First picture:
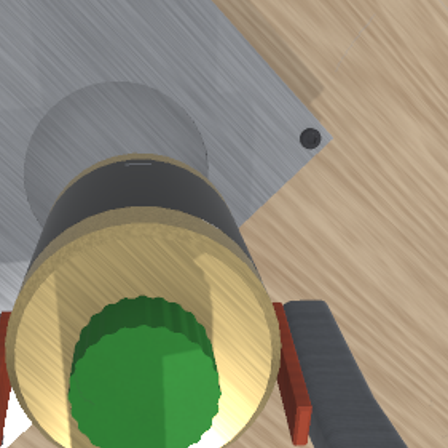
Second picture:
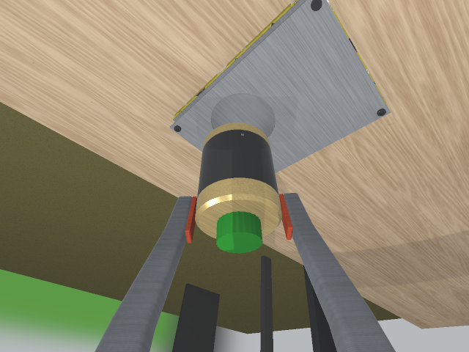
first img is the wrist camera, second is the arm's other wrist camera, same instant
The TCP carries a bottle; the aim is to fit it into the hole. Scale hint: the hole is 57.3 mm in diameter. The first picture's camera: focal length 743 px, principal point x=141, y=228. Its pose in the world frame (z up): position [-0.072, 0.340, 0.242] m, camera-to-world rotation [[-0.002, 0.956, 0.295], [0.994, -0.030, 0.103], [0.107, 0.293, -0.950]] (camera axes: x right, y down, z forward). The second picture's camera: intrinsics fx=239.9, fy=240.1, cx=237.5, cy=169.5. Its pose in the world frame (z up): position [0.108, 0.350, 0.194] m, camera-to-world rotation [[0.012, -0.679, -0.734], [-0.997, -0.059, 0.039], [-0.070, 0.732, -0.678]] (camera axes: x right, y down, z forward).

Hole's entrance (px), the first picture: x=117, y=175
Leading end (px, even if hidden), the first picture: x=140, y=246
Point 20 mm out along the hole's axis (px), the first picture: x=122, y=191
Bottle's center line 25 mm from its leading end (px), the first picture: x=141, y=281
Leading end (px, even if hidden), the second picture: x=236, y=148
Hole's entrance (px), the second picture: x=242, y=122
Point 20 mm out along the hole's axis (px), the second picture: x=241, y=136
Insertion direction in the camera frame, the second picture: [0.07, -0.73, 0.68]
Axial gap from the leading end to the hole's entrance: 44 mm
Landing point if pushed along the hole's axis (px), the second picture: x=240, y=114
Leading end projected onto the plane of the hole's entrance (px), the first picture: x=125, y=201
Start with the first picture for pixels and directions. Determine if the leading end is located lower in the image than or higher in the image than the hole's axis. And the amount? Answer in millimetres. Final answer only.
Lower, 8 mm
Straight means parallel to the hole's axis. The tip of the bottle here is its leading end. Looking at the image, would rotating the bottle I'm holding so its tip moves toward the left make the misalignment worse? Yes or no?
No
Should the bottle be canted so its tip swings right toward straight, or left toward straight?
Left
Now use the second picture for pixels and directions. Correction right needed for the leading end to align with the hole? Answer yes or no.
Yes
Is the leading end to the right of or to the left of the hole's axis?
Left
